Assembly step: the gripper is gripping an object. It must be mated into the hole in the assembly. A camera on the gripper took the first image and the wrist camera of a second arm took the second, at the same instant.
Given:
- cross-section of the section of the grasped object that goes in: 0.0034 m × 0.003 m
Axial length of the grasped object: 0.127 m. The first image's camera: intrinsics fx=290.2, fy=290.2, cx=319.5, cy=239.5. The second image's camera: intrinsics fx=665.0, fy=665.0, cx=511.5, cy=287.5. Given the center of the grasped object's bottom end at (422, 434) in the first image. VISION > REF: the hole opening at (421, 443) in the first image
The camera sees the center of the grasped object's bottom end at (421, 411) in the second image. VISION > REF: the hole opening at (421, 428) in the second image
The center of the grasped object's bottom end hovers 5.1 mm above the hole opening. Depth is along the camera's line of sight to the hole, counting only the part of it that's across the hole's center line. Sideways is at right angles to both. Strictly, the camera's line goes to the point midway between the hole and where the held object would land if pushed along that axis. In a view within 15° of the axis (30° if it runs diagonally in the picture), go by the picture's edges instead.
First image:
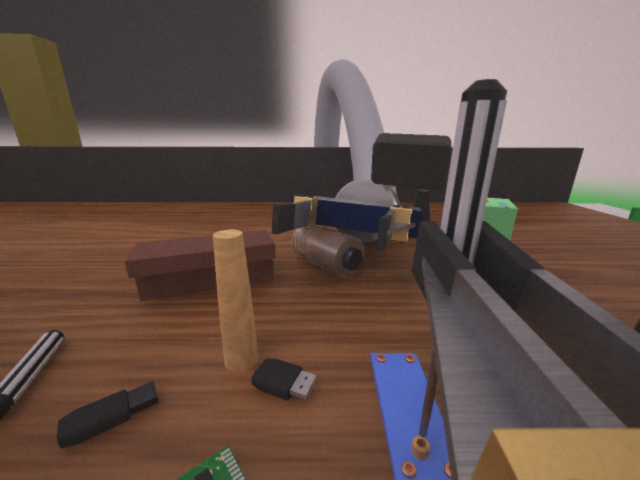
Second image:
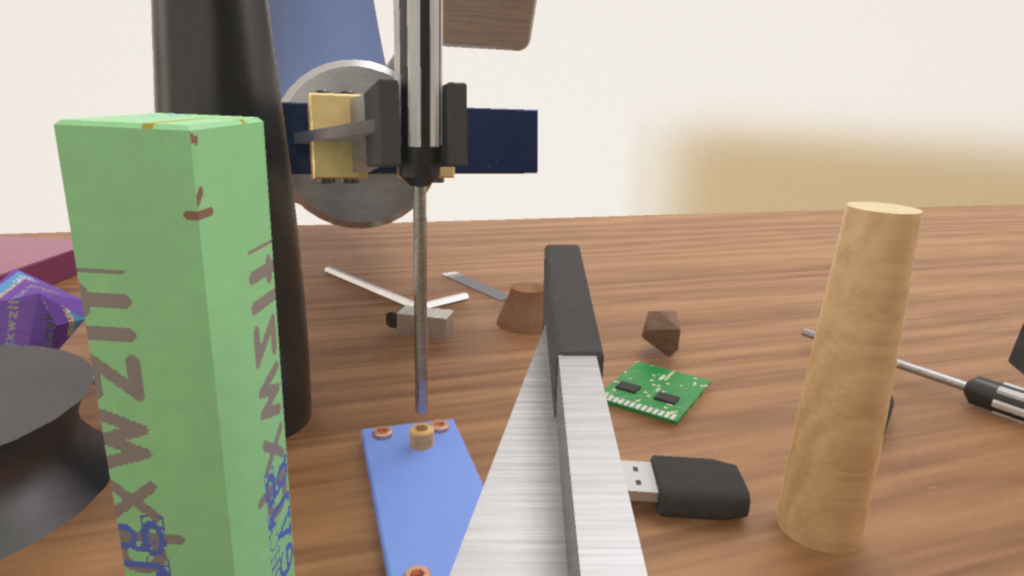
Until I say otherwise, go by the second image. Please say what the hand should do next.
It's lined up and straight, so push it straight in.
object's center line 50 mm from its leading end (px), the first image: (441, 330)
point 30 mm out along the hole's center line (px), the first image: (430, 386)
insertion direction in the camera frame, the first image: [0.00, 0.94, 0.34]
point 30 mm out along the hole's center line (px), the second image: (421, 328)
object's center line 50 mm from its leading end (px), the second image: (420, 236)
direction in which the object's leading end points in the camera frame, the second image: [-0.03, 0.95, 0.30]
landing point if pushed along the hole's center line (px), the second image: (421, 428)
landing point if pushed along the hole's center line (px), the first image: (421, 443)
